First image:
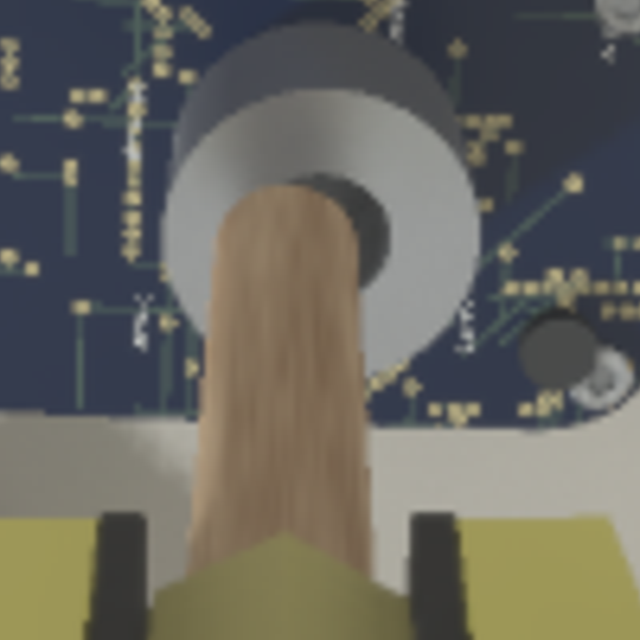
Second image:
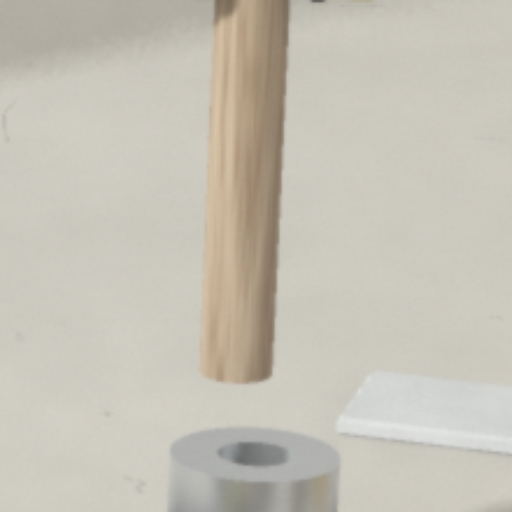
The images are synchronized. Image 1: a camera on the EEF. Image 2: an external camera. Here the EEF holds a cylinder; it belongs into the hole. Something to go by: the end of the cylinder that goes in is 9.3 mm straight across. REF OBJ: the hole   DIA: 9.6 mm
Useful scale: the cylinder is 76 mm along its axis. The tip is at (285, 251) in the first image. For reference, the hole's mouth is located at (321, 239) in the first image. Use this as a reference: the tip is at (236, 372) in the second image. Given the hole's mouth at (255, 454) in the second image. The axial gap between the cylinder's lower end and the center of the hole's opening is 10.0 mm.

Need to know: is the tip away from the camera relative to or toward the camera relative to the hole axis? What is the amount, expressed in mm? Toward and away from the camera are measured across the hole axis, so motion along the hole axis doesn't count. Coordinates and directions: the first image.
3.1 mm toward
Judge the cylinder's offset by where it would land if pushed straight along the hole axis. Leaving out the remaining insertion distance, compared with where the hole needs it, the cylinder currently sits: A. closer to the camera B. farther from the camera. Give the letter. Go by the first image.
A
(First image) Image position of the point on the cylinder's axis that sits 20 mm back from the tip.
(284, 377)
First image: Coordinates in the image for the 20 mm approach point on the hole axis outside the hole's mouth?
(326, 353)
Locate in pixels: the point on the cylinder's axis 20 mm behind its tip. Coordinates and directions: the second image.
(242, 220)
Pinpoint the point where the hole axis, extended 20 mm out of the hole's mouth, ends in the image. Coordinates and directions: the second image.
(263, 304)
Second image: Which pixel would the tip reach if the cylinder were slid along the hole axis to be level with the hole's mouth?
(232, 446)
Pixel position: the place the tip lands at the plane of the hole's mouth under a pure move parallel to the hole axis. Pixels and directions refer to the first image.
(285, 198)
